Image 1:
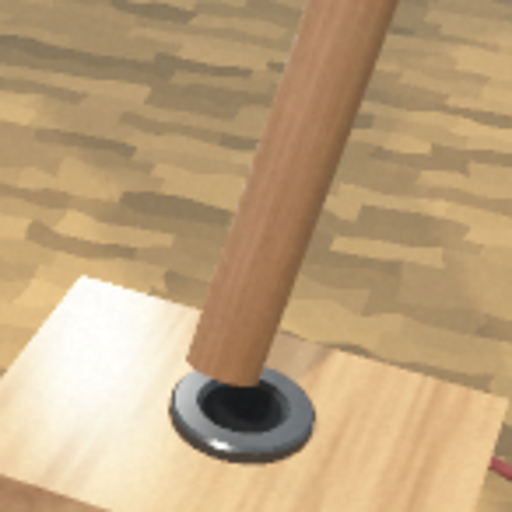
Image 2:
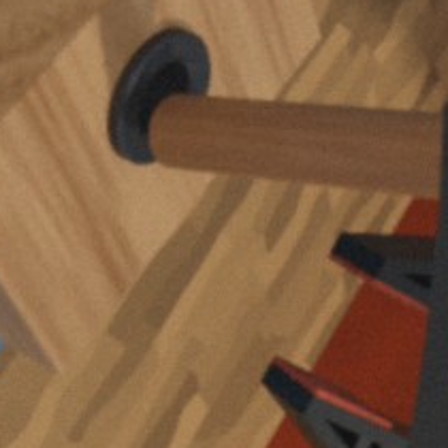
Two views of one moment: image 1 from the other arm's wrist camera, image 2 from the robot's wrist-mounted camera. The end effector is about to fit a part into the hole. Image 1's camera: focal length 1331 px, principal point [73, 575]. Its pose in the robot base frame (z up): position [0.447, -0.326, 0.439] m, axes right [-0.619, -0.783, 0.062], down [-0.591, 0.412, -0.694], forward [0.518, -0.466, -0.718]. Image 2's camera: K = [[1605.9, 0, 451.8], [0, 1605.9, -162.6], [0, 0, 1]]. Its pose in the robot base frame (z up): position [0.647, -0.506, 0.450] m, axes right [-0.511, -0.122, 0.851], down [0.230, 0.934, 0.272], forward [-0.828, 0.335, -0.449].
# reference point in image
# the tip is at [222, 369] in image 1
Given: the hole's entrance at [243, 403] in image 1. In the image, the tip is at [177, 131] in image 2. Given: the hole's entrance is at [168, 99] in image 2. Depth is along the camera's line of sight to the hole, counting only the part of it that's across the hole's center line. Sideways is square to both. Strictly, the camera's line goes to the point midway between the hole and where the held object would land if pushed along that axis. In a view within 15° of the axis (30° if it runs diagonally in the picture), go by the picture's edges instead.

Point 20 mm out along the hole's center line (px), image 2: [314, 164]
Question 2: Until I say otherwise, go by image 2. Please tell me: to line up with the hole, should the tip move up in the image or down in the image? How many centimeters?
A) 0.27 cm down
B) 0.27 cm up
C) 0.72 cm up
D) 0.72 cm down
B
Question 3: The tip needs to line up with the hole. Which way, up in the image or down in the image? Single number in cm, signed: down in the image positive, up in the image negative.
-0.27
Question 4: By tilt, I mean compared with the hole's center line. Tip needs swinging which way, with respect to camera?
Toward the camera.
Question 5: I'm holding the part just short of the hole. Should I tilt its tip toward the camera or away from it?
Toward the camera.
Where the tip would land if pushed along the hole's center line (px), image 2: [152, 119]
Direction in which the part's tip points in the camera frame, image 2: [-0.79, 0.05, 0.61]
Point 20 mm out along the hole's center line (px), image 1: [275, 242]
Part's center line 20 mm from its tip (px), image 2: [311, 143]
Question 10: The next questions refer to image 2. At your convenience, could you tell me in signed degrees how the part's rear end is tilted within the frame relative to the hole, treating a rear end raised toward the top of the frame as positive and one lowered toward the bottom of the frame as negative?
+13°
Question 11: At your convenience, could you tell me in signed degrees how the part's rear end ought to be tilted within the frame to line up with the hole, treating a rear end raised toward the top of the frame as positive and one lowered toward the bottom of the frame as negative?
-13°
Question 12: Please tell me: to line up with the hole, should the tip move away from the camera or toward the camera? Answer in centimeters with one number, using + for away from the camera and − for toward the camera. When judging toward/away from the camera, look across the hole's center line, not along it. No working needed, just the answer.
0.12
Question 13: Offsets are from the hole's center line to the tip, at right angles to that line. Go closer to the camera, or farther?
Farther.
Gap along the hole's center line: 0.35 cm
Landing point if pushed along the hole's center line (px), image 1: [217, 395]
